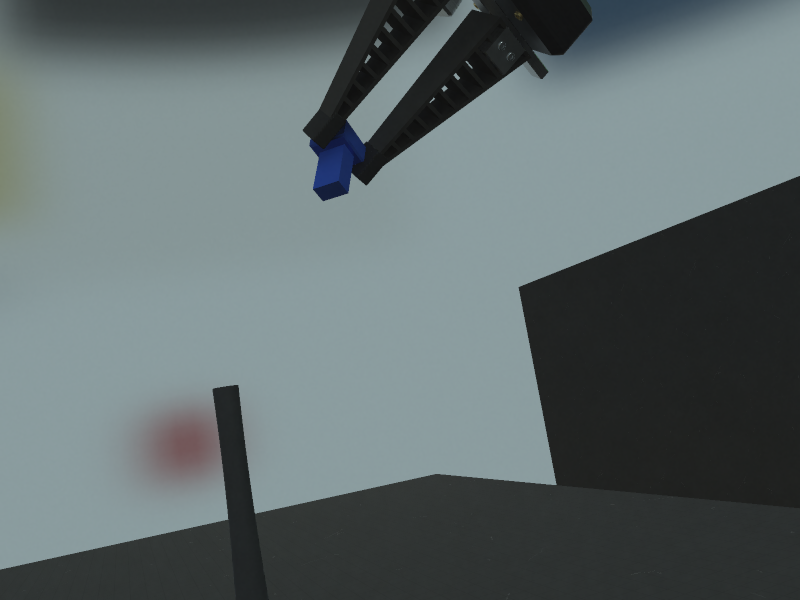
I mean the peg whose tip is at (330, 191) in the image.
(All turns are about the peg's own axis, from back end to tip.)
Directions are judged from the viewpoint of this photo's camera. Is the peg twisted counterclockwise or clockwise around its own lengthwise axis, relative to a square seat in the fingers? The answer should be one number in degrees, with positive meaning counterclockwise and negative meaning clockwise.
-13
